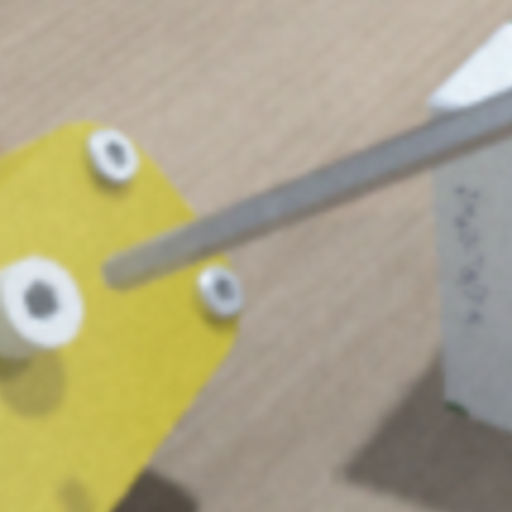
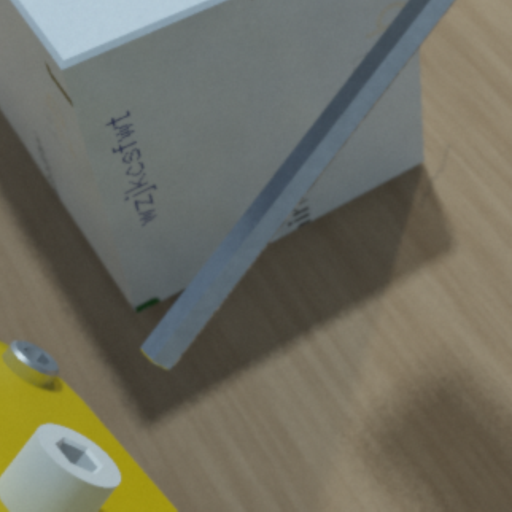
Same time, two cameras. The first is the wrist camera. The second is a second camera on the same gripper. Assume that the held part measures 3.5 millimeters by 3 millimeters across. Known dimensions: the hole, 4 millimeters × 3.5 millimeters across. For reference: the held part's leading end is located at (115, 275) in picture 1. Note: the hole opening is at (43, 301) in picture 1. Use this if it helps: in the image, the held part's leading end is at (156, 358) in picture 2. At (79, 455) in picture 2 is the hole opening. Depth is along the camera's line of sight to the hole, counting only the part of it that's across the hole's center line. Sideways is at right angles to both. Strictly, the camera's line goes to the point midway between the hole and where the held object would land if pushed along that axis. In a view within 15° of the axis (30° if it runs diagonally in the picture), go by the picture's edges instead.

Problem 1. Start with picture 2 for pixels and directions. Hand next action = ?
It's lined up and straight, so push it straight in.
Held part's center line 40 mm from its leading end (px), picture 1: (462, 132)
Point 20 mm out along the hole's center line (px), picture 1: (192, 240)
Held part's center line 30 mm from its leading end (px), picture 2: (378, 70)
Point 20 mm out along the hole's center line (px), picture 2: (231, 258)
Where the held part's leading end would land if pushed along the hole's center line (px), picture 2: (81, 455)
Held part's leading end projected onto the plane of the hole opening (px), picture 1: (45, 304)
